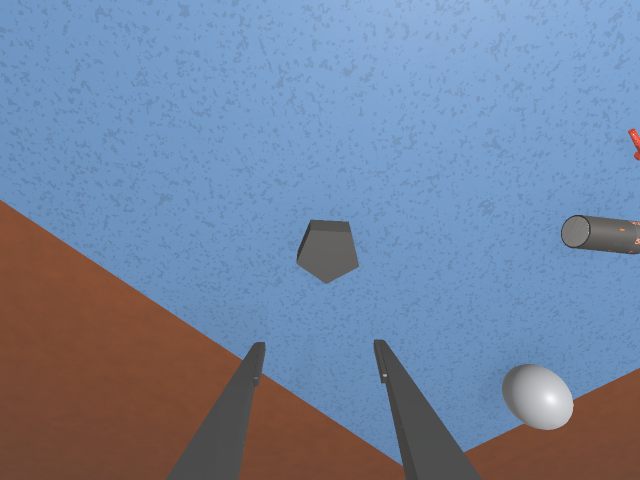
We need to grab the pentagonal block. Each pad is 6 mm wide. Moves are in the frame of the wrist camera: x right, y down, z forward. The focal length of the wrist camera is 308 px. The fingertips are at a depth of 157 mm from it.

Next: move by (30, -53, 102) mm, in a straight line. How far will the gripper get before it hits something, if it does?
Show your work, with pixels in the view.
Path of the gripper's tip: (319, 344) to (355, 240)
Height above the table: 109 mm to -6 mm
After 92 mm, a finger hits the pentagonal block at (311, 253).
Answer: About 92 mm

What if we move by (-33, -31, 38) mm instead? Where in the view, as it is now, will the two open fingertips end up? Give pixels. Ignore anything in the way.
(223, 275) and (310, 274)
